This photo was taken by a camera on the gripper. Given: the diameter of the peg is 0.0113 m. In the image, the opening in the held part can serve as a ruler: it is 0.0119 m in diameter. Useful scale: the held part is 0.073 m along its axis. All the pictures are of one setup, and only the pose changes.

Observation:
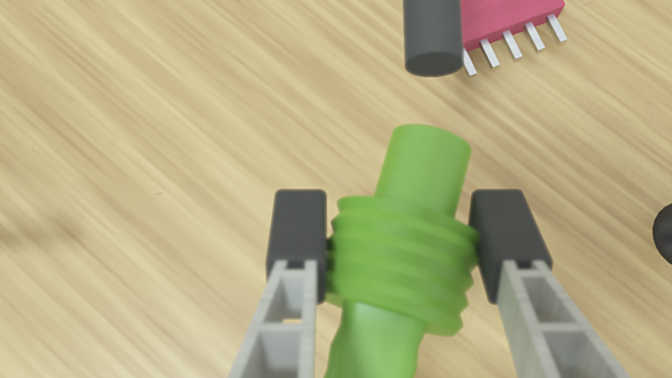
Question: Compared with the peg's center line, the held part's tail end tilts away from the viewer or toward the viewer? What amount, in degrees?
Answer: Toward, 2.6°
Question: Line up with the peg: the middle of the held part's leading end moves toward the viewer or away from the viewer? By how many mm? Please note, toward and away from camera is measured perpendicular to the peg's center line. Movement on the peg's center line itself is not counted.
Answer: Toward, 7.1 mm
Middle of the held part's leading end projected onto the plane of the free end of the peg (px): [429, 80]
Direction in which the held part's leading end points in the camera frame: [0.29, -0.92, 0.26]

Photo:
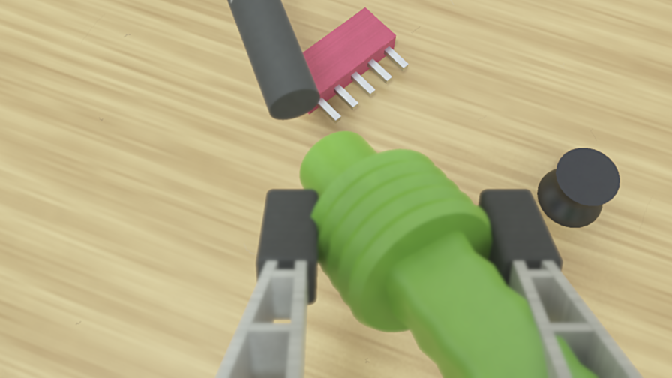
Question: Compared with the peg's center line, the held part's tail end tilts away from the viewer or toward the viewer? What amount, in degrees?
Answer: Toward, 23.3°
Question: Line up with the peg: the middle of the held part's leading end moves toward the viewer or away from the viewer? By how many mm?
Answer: Toward, 3.3 mm
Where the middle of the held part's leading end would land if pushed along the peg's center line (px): [311, 106]
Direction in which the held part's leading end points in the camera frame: [-0.46, -0.57, 0.69]

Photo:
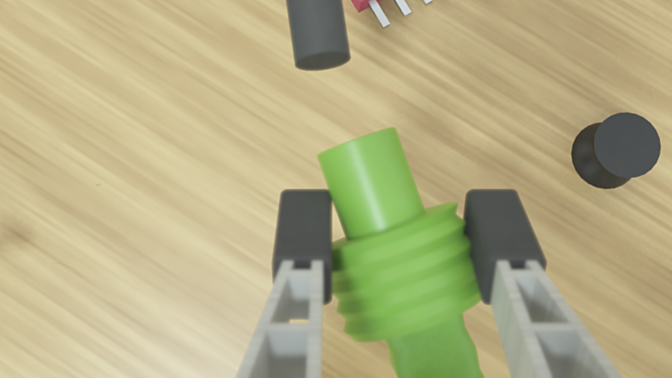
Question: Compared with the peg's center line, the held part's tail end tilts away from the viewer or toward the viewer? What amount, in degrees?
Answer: Away, 7.9°
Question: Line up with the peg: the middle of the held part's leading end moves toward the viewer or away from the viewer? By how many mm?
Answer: Away, 3.5 mm
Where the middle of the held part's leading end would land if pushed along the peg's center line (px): [342, 52]
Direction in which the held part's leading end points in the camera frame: [-0.34, -0.94, 0.00]
